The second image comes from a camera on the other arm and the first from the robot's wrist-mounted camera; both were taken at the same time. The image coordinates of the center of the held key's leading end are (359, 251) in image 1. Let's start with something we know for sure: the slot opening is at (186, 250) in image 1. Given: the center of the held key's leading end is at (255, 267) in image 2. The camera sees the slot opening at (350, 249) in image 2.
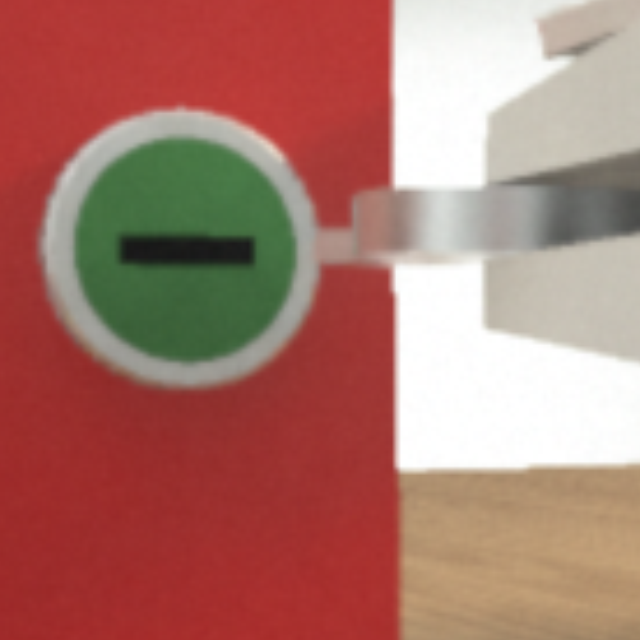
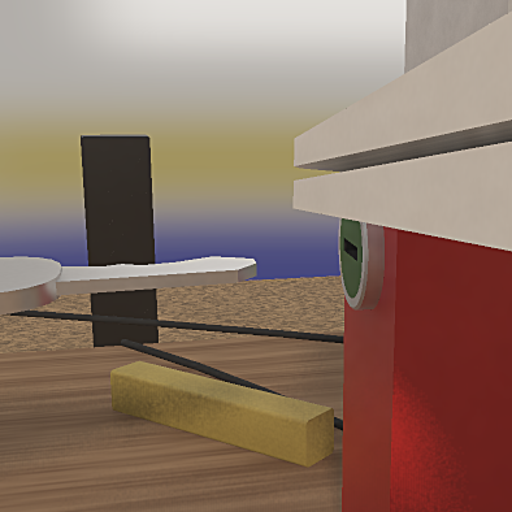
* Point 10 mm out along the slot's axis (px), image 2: (285, 251)
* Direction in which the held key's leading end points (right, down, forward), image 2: [0.98, -0.08, 0.21]
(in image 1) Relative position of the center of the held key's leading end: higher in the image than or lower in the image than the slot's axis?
Lower
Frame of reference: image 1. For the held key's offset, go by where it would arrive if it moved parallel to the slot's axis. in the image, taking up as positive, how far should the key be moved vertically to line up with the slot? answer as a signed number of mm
+1 mm
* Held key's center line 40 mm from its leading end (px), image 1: (614, 231)
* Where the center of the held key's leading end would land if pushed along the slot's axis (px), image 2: (362, 263)
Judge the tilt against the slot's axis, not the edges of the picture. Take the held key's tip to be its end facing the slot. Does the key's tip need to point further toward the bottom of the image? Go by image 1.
Yes
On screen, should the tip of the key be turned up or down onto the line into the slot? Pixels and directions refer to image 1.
down
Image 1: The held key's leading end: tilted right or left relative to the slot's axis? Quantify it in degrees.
Left, 2°
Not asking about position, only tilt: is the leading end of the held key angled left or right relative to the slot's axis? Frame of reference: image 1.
Left
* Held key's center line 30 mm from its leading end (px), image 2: (30, 282)
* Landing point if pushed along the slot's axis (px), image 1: (300, 263)
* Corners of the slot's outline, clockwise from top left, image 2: (344, 237), (357, 247), (357, 261), (344, 250)
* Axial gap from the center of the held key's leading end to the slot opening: 15 mm
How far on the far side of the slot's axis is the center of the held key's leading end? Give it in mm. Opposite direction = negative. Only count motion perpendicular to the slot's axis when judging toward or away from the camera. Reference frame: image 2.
-7
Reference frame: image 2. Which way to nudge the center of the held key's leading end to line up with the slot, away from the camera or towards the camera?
Away
